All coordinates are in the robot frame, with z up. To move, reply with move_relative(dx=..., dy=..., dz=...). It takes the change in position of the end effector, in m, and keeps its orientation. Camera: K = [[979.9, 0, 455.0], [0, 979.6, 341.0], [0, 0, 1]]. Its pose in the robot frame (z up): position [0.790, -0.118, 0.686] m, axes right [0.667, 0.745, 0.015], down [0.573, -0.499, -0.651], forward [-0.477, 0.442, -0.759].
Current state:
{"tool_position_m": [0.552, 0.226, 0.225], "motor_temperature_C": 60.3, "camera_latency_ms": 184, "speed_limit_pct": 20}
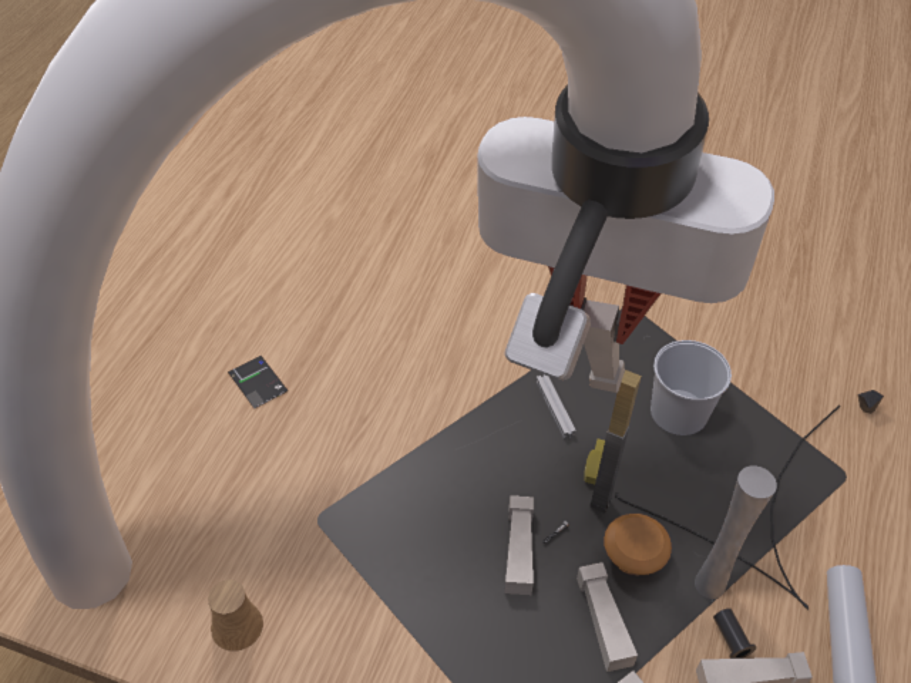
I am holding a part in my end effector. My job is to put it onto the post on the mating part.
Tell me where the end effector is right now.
[0.552, 0.226, 0.225]
